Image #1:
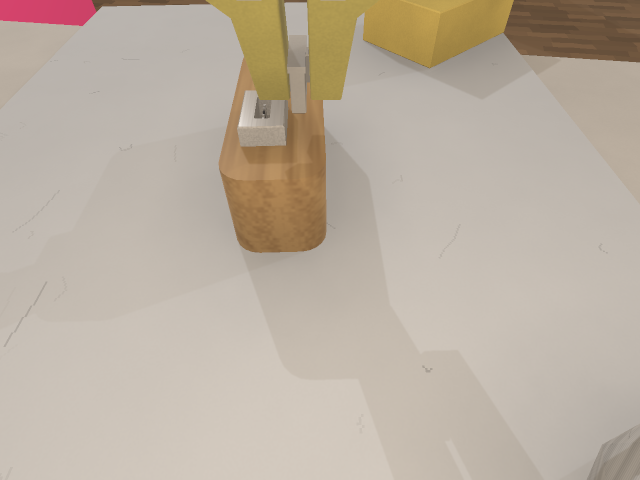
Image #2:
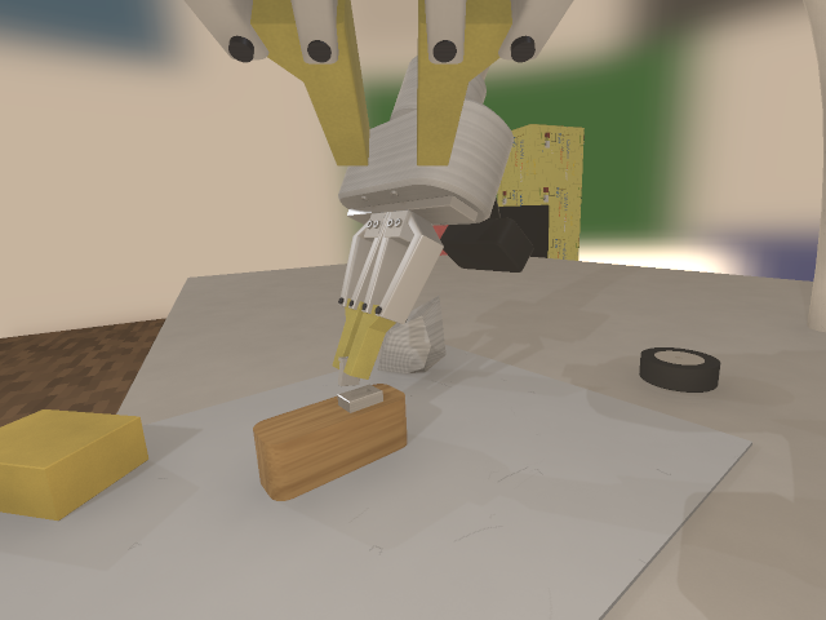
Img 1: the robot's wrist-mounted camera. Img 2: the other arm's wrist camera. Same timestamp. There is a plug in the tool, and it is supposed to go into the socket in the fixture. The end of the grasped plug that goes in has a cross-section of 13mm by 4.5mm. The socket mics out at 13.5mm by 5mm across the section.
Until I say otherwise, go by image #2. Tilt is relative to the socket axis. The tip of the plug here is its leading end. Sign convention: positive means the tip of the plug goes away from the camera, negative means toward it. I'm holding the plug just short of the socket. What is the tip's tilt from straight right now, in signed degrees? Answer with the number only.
-6

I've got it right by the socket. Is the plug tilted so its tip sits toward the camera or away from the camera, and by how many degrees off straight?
Tip toward the camera, 6°

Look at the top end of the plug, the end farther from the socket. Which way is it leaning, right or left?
Right

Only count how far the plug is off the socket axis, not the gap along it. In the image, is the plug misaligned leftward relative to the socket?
Yes

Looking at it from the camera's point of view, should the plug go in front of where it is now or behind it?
front
